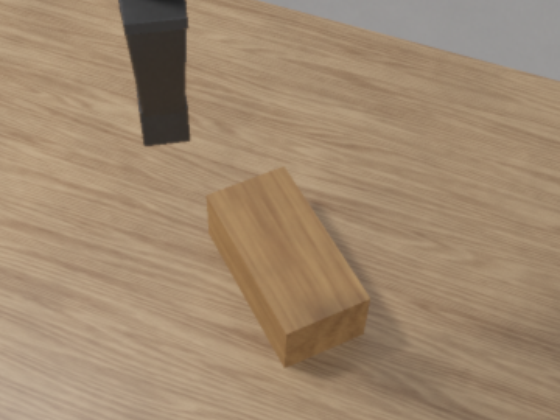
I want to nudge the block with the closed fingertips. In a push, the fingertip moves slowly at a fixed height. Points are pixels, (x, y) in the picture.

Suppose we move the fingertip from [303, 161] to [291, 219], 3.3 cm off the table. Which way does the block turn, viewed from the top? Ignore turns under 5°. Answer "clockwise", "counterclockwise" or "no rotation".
counterclockwise
